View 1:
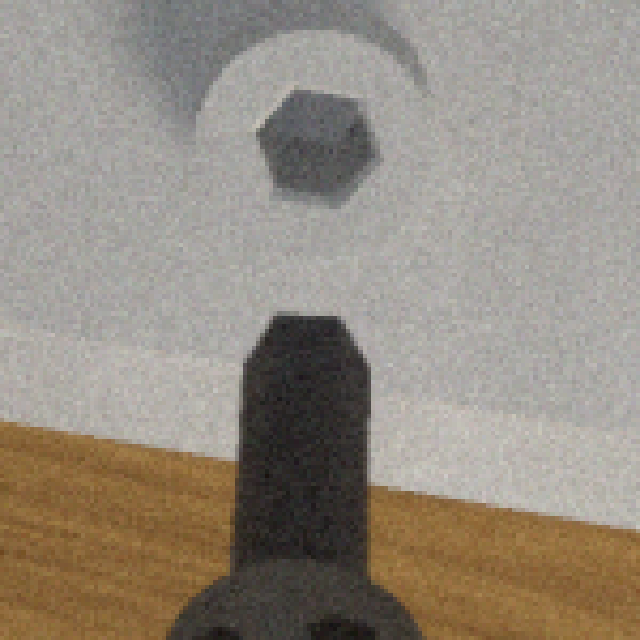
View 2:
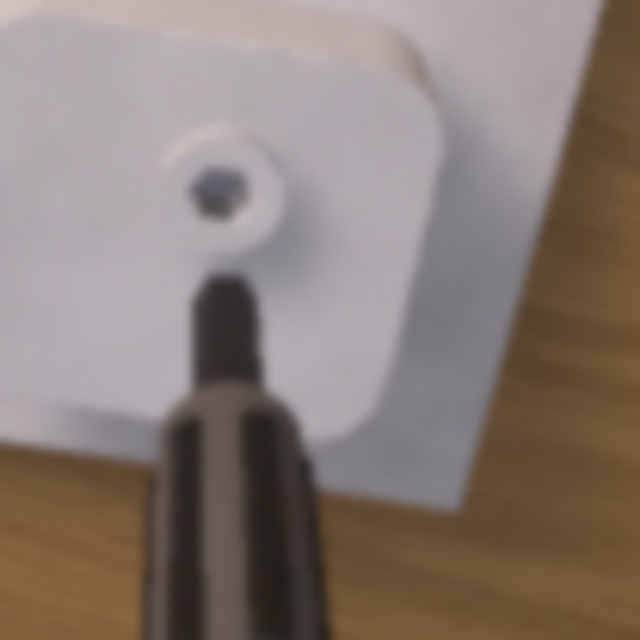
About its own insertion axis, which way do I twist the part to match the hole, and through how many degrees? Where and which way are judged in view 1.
Clockwise, through 10 degrees.

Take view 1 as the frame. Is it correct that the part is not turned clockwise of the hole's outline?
Yes
